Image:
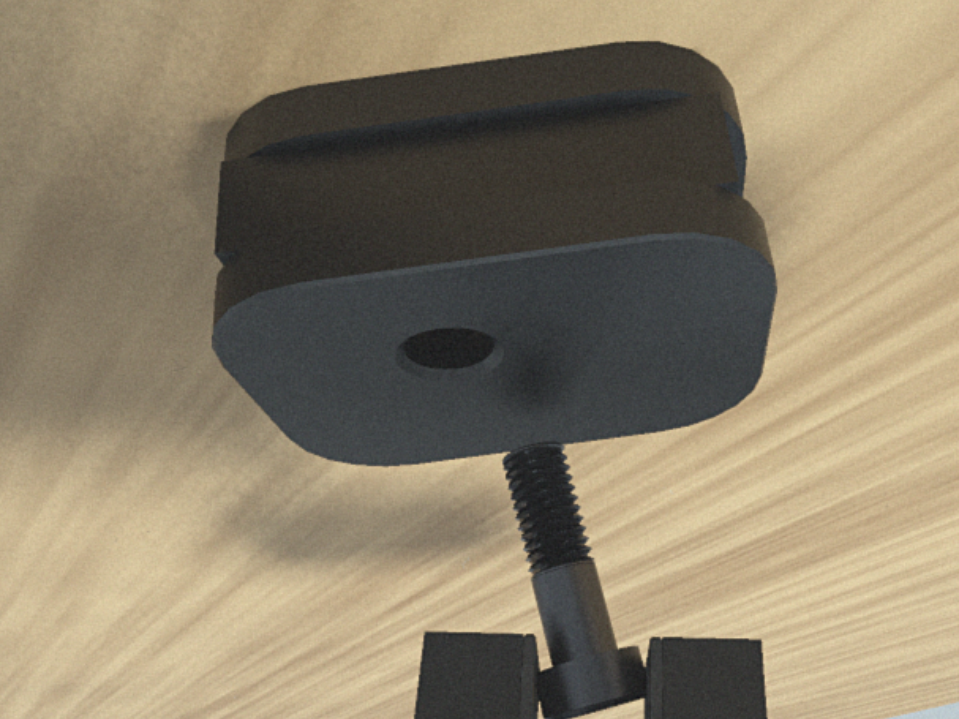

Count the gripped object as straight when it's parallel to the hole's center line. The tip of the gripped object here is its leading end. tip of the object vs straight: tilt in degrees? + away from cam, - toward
-7°
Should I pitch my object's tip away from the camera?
Yes.
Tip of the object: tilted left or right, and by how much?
Left by 9°
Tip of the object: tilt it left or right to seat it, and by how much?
Right by 9°
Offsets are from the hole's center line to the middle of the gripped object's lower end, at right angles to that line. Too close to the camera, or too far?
Too far.
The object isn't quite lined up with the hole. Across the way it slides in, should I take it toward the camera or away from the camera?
toward
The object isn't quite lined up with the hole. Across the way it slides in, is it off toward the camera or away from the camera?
away
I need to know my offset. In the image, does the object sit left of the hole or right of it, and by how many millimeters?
Right of it, 8.4 mm
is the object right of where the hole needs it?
yes
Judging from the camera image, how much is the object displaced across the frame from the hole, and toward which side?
8.4 mm toward the right
